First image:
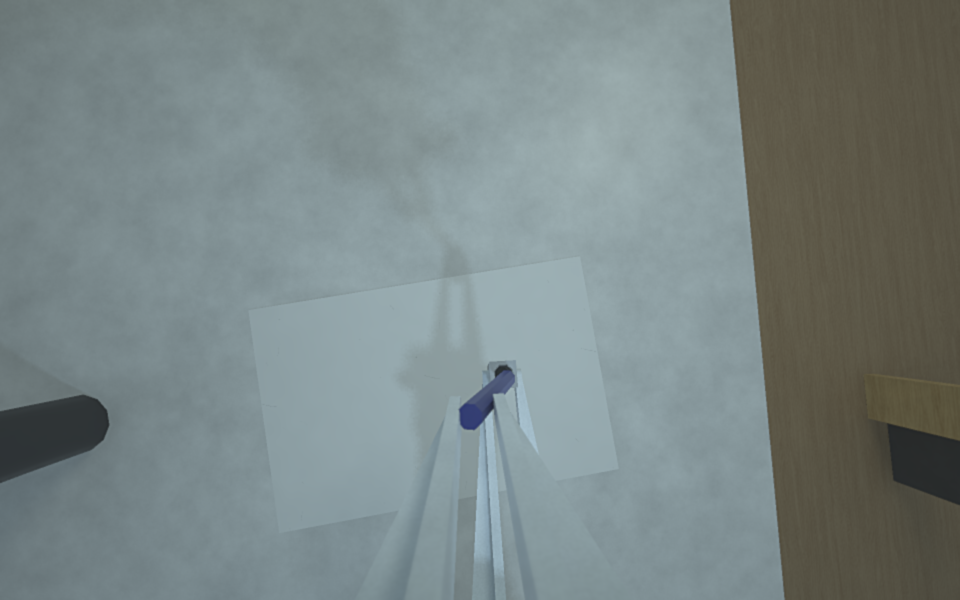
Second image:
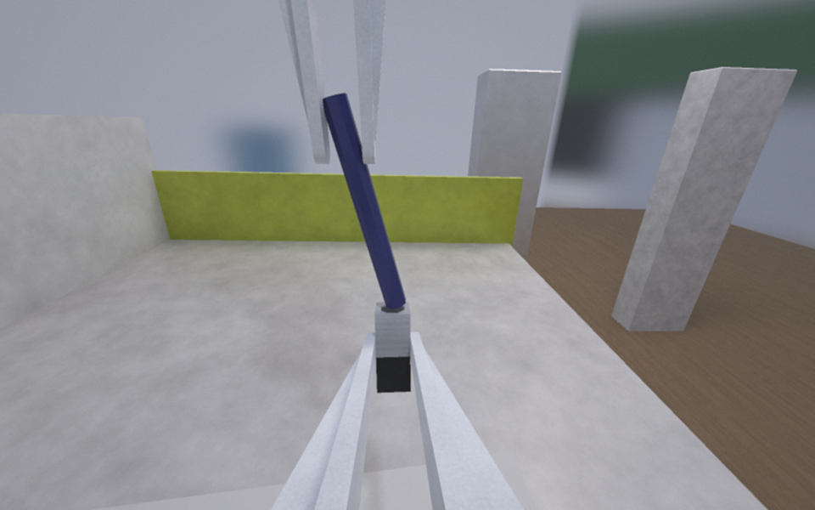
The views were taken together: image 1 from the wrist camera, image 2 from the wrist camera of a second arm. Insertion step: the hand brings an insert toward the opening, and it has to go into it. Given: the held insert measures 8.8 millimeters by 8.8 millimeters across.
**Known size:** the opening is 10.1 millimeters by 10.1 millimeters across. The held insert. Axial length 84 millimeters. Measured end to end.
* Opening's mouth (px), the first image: (503, 374)
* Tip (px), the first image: (507, 378)
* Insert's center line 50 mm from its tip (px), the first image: (489, 396)
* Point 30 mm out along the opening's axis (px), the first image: (507, 371)
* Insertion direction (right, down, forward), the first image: [0.00, 0.24, 0.97]
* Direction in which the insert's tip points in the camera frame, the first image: [0.24, 0.05, 0.97]
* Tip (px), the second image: (396, 303)
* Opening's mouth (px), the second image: (392, 308)
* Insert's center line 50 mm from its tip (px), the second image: (362, 193)
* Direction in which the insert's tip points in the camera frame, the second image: [0.25, 0.90, 0.37]
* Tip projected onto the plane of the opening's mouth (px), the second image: (396, 309)
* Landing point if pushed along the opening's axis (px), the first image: (506, 378)
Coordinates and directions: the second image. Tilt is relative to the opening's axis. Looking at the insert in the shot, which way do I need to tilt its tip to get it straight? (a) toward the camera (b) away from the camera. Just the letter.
a
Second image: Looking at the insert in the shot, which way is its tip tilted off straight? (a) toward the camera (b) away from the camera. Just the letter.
b
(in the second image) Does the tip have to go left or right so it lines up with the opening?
Left
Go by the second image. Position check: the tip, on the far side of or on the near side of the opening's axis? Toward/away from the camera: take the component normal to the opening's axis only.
Near side
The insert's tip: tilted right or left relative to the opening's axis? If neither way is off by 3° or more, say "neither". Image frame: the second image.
Right
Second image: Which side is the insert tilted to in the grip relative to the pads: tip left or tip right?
Right
